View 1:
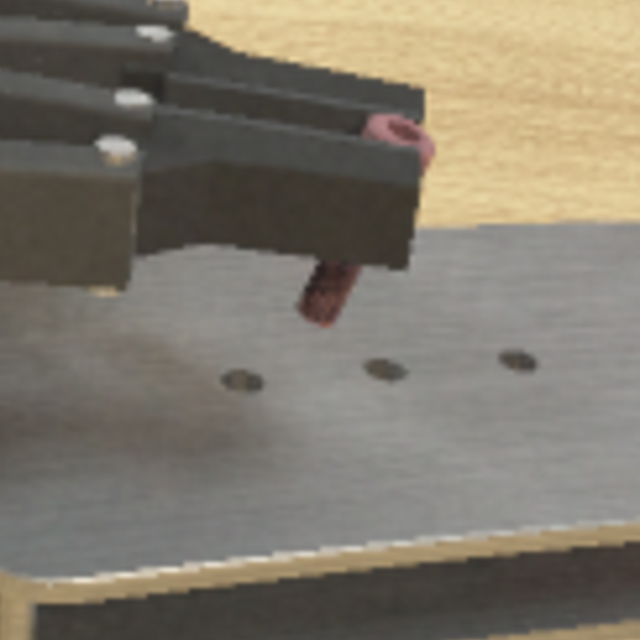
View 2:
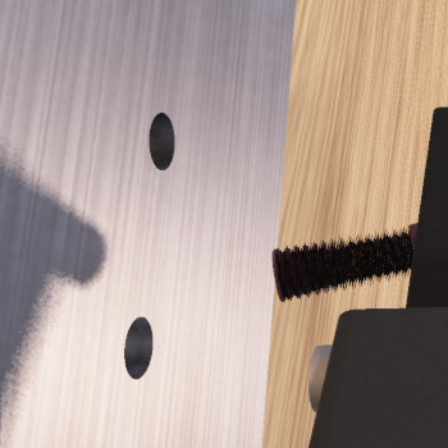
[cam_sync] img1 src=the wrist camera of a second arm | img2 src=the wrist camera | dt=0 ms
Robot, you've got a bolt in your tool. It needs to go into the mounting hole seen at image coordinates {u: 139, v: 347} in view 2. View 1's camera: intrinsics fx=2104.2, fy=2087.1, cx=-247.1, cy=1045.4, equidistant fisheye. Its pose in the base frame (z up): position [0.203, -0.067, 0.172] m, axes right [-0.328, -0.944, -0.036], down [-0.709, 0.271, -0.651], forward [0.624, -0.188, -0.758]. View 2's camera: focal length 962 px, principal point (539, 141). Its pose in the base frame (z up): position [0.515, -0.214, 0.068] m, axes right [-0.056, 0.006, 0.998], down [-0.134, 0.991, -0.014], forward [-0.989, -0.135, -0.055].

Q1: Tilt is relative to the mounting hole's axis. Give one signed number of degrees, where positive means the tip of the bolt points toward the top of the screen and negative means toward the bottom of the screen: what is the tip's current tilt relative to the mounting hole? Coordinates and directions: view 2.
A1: -11

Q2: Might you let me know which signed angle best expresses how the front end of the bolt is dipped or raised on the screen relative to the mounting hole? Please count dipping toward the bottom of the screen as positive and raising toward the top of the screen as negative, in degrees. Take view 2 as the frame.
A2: +11°

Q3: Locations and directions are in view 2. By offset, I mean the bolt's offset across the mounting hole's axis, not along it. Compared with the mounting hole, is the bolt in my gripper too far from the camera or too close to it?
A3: It's too far from the camera.

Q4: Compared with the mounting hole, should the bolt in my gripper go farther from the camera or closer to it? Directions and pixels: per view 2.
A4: It should go closer to the camera.

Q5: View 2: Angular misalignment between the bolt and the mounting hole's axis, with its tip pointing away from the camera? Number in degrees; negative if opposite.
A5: -11

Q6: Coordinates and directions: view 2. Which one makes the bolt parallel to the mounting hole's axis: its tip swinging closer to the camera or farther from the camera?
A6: Farther
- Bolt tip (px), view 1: (315, 314)
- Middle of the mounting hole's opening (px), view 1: (243, 381)
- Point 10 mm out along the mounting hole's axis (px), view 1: (250, 320)
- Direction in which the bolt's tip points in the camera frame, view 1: [-0.20, 0.53, 0.82]
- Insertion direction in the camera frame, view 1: [0.04, 0.65, 0.76]
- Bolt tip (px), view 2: (277, 275)
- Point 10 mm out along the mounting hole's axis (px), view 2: (235, 347)
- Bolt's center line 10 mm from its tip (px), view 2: (370, 258)
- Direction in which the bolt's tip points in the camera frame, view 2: [-0.97, 0.16, -0.17]
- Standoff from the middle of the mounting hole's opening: 12.5 mm
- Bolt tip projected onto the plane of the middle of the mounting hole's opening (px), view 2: (163, 276)
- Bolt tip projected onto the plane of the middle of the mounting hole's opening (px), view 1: (304, 391)

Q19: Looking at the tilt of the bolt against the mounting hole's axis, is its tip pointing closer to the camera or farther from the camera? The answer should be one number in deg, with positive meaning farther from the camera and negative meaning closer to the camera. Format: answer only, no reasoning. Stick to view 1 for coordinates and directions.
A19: 4

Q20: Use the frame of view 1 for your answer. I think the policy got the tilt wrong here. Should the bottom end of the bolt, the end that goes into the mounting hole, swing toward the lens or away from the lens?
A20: toward
